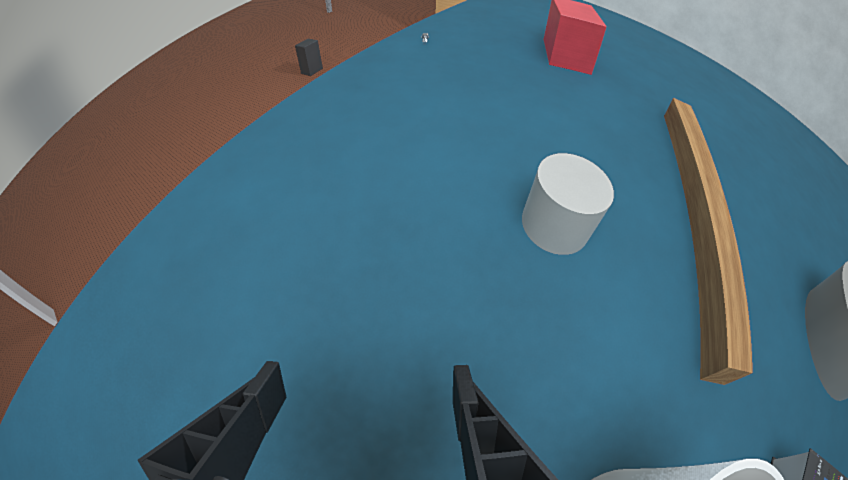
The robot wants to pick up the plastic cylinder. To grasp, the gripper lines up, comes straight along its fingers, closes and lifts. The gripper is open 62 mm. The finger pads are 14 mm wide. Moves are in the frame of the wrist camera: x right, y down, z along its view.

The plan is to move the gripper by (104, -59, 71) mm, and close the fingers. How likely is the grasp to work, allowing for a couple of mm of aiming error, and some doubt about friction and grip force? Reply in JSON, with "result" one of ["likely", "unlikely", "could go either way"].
{"result": "could go either way"}
